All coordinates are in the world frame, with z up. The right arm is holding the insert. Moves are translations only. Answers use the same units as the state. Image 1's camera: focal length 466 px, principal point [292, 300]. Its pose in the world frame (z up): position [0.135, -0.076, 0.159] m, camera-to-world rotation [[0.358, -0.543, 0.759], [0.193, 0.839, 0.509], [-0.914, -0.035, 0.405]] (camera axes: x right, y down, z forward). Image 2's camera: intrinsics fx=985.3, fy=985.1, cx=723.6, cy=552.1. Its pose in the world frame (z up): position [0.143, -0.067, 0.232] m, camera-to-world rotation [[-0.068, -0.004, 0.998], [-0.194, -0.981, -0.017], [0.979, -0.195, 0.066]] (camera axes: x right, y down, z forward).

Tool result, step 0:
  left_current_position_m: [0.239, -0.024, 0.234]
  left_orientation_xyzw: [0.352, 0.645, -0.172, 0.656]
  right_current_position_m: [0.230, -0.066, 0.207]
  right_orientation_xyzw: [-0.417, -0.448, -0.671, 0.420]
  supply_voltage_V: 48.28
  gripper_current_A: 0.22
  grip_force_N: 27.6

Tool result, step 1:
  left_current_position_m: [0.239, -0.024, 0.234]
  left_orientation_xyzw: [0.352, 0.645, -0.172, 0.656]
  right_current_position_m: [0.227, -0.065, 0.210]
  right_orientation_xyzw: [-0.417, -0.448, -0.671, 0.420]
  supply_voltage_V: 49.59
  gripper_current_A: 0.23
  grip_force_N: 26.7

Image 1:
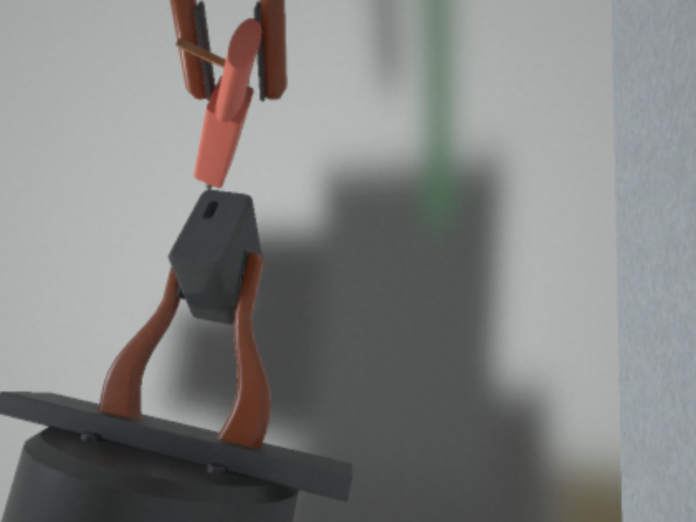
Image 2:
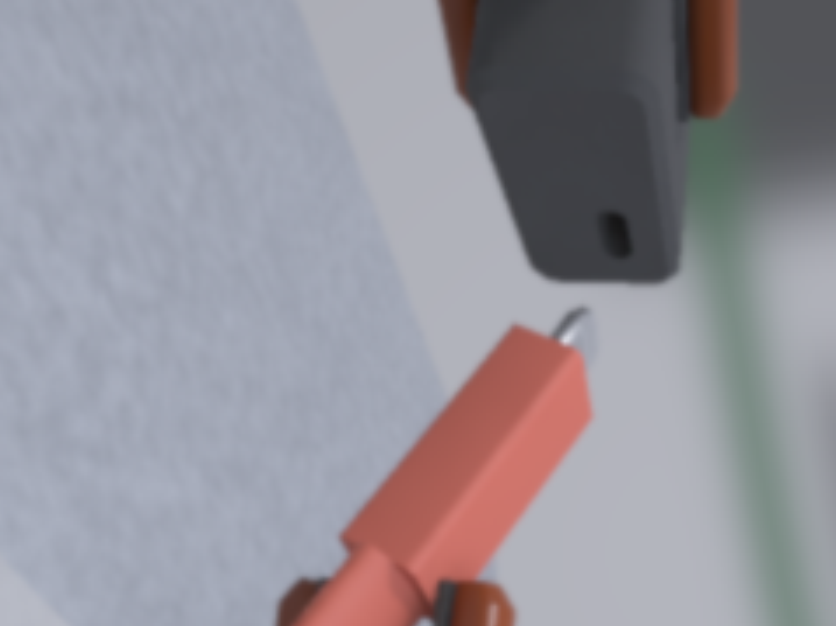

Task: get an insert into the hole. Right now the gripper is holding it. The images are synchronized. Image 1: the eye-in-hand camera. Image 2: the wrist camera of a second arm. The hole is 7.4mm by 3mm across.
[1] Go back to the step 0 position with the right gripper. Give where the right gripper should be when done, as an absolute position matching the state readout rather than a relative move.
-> [0.230, -0.066, 0.207]
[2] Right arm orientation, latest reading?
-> [-0.417, -0.448, -0.671, 0.420]
